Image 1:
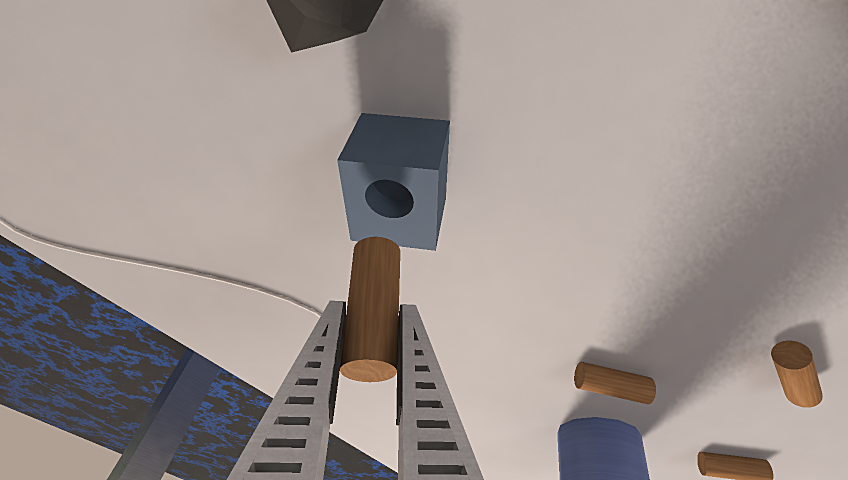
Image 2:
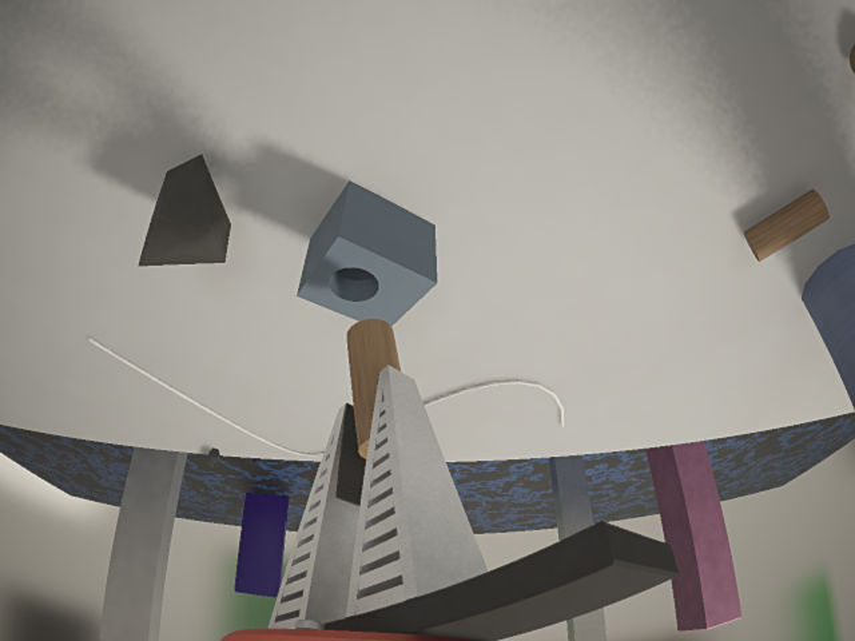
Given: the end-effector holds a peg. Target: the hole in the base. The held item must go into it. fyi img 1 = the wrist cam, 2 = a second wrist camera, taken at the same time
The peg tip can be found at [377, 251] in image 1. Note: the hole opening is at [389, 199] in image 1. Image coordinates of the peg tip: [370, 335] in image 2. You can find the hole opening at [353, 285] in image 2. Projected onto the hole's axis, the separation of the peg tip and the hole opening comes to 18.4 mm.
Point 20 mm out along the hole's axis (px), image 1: [376, 237]
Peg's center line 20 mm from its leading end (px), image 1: [373, 300]
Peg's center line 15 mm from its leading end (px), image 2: [375, 369]
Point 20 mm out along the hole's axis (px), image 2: [348, 329]
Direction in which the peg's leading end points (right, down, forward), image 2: [-0.19, -0.72, 0.67]
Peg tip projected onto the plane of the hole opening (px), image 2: [373, 295]
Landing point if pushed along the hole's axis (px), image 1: [388, 216]

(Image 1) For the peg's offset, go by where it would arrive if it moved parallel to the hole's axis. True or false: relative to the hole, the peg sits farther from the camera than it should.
True

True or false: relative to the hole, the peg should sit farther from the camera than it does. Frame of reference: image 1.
False

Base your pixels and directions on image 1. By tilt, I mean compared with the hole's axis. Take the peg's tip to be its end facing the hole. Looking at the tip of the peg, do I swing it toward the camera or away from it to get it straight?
Away

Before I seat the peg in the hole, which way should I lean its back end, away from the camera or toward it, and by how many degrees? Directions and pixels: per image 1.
Toward the camera, by 2.4 degrees.
